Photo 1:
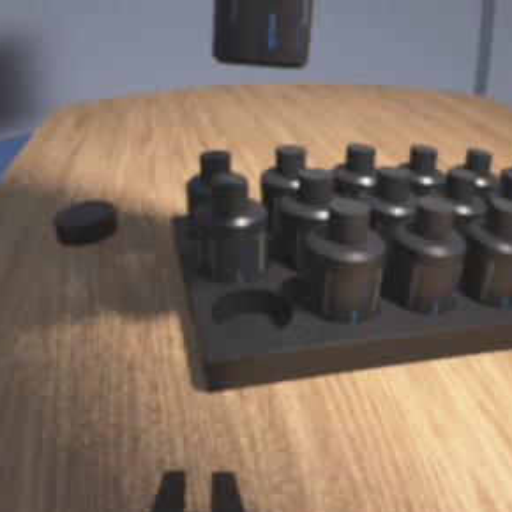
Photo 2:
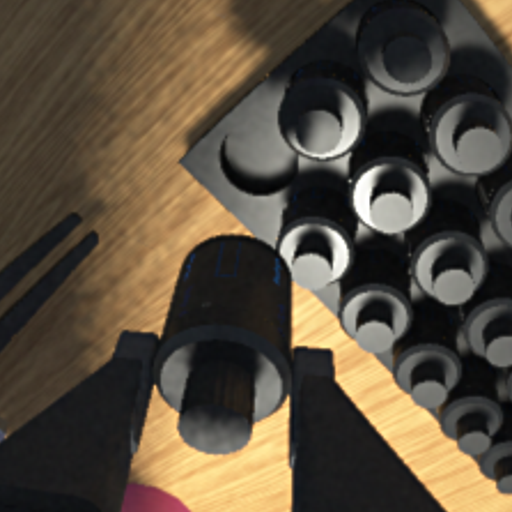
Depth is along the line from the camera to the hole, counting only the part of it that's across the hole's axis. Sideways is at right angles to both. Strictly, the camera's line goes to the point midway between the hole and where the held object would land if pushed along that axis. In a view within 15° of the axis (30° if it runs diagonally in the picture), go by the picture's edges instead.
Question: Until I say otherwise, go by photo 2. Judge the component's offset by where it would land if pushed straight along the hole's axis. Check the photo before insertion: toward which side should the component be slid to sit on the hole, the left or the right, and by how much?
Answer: The left, 8.1 mm

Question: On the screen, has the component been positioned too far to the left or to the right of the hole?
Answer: It has been positioned too far to the right.

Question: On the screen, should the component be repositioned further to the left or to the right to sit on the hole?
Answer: It should be repositioned further to the left.

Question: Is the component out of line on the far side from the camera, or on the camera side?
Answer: On the camera side, 3.4 mm.

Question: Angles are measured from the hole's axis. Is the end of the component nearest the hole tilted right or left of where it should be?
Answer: left

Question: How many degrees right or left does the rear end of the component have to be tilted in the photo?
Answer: 7° left.

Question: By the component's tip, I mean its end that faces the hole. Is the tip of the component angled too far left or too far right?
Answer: Too far left
